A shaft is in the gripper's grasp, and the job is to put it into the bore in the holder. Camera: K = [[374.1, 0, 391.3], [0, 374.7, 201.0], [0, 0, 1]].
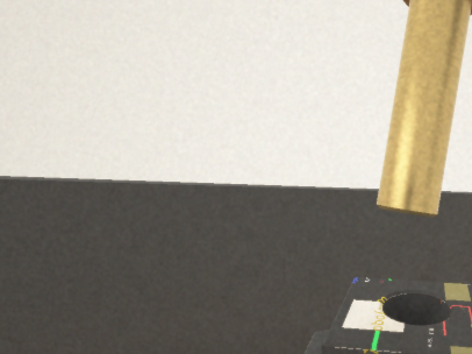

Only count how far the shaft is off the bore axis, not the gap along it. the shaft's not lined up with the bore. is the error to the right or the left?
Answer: to the left
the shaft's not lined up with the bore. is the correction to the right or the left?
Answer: to the right
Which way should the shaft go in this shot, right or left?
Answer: It should go right.
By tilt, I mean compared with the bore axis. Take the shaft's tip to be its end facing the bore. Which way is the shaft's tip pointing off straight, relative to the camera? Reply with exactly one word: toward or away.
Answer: toward
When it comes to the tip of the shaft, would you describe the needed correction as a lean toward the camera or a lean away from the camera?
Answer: Away
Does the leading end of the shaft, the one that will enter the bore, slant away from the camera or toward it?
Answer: toward
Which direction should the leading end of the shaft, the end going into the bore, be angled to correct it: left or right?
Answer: right
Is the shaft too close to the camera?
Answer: Yes.
